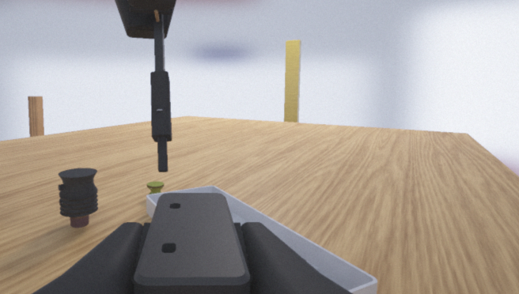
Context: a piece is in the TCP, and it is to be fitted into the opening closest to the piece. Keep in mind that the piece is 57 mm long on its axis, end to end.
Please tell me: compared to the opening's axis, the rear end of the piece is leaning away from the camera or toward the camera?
Away
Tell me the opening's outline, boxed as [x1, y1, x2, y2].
[169, 203, 180, 208]
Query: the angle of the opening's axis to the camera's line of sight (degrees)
70.1
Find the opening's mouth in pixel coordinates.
[175, 205]
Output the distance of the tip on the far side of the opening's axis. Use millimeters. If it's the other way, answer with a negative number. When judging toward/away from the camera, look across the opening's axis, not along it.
-6
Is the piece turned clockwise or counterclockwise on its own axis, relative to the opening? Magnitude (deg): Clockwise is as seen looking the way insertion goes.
Unclear from this view: probably between 13.0 degrees clockwise and 19.0 degrees counterclockwise. A closer look or another angle would help.
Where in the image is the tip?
[163, 171]
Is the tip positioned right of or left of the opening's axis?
Left
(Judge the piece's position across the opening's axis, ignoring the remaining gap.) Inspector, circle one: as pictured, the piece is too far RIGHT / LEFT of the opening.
Left
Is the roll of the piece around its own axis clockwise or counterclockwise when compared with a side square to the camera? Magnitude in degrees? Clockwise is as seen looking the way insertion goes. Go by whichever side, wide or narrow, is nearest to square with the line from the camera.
Hard to tell from this view: somewhere between 25.0 degrees clockwise and 7.0 degrees counterclockwise. A closer look or another angle would help.
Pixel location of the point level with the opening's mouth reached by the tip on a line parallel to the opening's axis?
[163, 213]
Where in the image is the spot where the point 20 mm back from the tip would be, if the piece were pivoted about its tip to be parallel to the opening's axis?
[162, 97]
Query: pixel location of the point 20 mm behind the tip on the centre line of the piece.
[161, 101]
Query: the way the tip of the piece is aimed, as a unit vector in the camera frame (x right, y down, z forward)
[0.06, 0.95, -0.29]
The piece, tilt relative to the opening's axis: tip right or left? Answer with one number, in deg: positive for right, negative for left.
1.8
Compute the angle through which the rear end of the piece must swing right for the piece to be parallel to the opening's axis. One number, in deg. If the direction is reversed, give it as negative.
1.8
